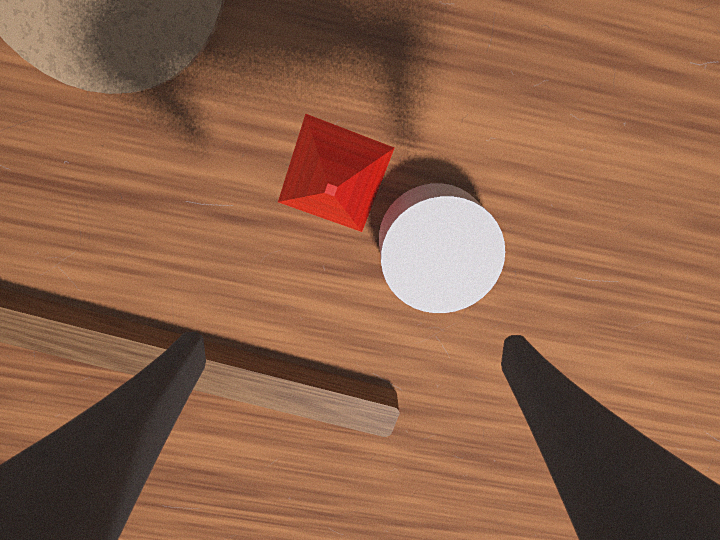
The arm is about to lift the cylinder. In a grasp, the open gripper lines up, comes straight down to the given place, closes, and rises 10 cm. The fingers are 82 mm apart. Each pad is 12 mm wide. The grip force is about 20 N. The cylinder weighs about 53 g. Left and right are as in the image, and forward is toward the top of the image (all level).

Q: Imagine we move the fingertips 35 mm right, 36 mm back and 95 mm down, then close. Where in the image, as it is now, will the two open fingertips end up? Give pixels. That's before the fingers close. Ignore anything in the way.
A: (344, 313) and (513, 315)

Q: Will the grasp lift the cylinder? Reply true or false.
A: false
